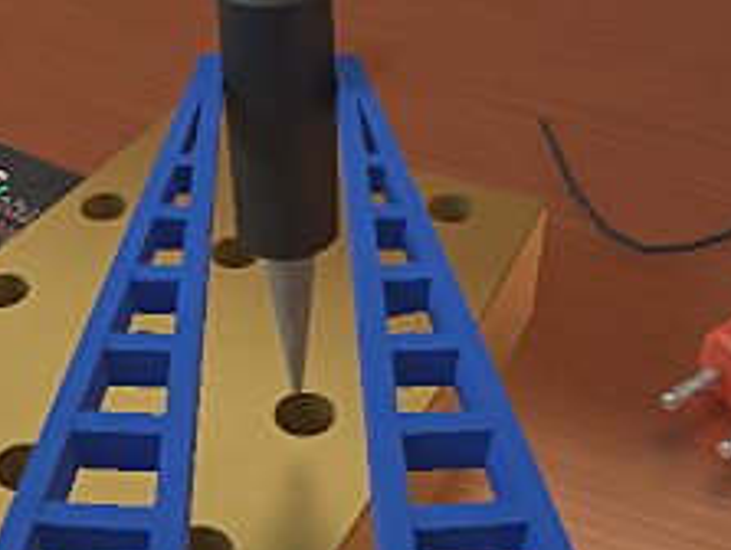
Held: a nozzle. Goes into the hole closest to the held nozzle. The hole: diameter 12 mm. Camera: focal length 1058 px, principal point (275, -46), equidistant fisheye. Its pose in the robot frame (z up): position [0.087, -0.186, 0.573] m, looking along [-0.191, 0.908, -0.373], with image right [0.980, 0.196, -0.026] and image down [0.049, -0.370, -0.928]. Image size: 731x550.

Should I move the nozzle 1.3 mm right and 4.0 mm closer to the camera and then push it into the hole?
Not yet. That move goes the wrong way. Move the nozzle 1.3 mm right and 4.0 mm farther from the camera. Then push it straight in.
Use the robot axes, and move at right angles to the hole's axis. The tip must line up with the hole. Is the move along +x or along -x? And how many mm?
+x, 0.6 mm
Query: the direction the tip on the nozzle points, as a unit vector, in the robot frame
[0.03, -0.02, -1.00]
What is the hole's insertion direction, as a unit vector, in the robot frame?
[0.00, 0.00, -1.00]
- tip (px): (297, 389)
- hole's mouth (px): (305, 414)
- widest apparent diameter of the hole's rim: 63 px
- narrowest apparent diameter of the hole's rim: 45 px
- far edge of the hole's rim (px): (304, 392)
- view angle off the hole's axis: 43.1°
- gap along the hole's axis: 11.0 mm
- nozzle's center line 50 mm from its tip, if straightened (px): (292, 159)
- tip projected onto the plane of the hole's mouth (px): (298, 429)
